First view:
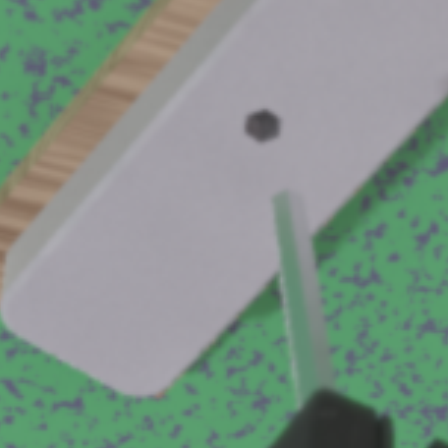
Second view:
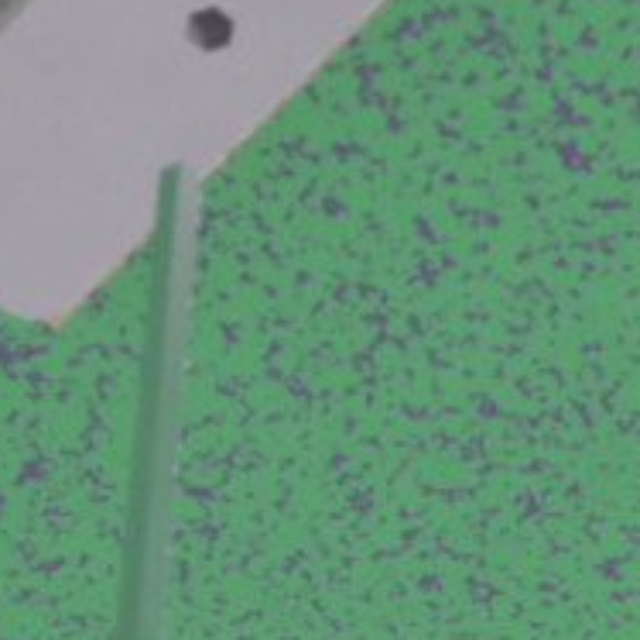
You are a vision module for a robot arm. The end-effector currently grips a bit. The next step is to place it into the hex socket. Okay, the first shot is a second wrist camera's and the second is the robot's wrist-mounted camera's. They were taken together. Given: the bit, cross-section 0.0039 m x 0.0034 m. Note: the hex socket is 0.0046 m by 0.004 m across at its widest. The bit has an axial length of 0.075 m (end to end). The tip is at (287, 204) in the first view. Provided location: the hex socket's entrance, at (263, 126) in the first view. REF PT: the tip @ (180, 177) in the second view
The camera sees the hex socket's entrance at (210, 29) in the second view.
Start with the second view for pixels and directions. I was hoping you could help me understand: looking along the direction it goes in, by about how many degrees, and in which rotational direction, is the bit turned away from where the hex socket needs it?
8° counterclockwise

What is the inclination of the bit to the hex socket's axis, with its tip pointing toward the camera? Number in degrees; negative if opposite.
9

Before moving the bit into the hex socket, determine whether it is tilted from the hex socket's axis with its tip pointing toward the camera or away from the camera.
Toward

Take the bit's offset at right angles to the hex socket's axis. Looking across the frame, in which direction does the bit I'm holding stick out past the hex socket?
To the left.

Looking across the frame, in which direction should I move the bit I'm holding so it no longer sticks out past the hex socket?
To the right.

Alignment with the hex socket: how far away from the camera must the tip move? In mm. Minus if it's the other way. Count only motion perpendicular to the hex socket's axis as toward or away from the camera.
-2.3

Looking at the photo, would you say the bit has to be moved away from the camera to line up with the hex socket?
No
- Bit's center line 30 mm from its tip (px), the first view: (309, 349)
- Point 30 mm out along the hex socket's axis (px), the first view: (269, 290)
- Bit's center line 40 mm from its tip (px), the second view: (145, 570)
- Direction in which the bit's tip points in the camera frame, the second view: [0.04, -0.83, 0.55]
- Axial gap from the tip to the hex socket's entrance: 18.5 mm
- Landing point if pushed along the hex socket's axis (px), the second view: (184, 52)
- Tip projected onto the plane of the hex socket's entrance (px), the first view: (282, 107)
